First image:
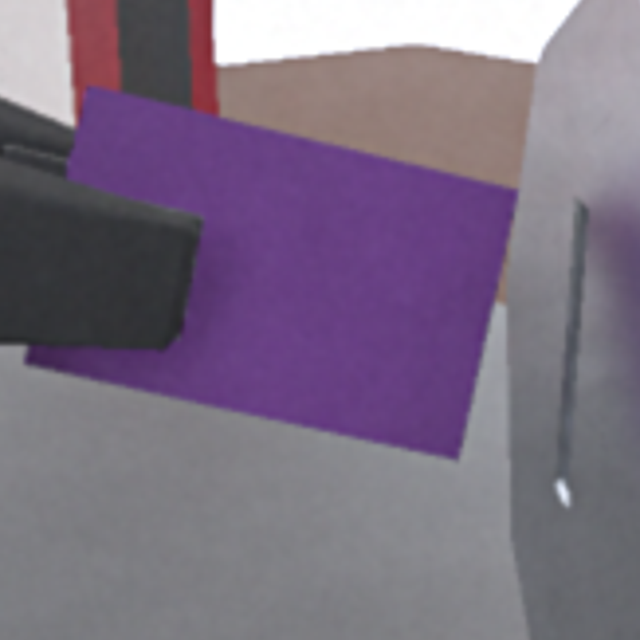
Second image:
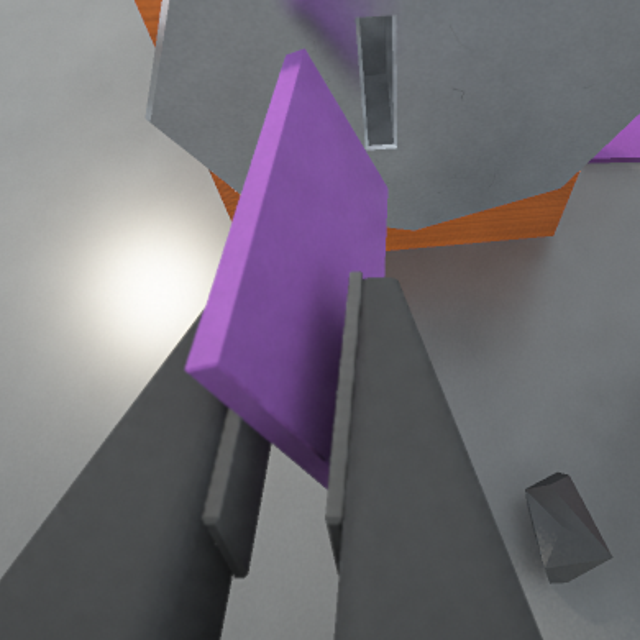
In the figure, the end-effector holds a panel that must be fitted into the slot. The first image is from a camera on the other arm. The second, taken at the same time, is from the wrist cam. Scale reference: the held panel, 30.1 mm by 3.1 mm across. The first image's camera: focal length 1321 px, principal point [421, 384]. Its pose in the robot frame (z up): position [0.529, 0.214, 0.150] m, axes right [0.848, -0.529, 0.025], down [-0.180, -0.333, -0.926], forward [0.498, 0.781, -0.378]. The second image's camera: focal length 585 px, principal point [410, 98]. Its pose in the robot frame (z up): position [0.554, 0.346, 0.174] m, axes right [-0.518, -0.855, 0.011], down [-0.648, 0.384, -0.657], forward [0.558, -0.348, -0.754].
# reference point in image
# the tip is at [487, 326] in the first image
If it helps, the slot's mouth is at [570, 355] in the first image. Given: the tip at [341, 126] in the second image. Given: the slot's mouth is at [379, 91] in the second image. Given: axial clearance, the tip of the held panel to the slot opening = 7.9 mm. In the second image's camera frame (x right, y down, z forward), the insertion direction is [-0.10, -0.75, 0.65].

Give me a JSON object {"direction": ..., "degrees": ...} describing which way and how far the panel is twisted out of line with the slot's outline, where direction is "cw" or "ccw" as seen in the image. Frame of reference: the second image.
{"direction": "ccw", "degrees": 22}
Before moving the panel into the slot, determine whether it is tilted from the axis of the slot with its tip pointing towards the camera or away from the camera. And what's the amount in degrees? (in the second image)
Away, 13°
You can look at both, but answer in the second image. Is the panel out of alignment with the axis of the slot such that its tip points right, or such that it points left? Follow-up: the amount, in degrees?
Right, 6°
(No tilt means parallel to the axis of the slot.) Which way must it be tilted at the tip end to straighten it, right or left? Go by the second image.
left
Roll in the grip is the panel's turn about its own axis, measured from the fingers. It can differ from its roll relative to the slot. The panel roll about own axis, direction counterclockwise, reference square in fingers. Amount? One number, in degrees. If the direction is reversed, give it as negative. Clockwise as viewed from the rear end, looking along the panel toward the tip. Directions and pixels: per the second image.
22
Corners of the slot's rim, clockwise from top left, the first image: [576, 201], [587, 214], [565, 500], [556, 480]
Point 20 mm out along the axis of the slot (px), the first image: [382, 358]
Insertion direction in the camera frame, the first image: [0.99, -0.02, 0.12]
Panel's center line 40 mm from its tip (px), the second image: [304, 373]
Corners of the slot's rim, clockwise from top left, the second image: [359, 20], [392, 18], [394, 146], [368, 148]
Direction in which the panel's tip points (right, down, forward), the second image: [0.00, -0.59, 0.81]
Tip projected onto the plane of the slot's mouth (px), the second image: [340, 89]
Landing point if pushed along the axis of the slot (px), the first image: [558, 325]
